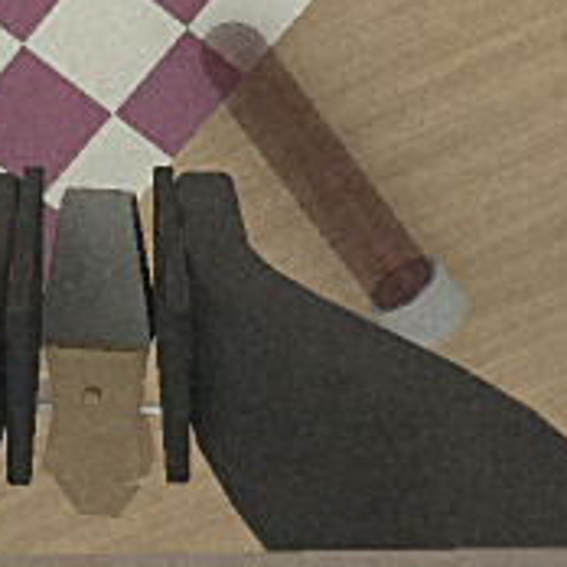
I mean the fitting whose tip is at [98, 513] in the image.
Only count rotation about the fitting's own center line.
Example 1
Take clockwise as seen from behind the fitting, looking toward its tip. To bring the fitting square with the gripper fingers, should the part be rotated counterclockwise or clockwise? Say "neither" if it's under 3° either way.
Counterclockwise

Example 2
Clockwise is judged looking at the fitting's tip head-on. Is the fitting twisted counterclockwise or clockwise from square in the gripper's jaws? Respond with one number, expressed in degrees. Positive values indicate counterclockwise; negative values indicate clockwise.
10

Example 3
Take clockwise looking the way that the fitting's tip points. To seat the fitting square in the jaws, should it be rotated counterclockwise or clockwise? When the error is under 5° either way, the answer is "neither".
Counterclockwise
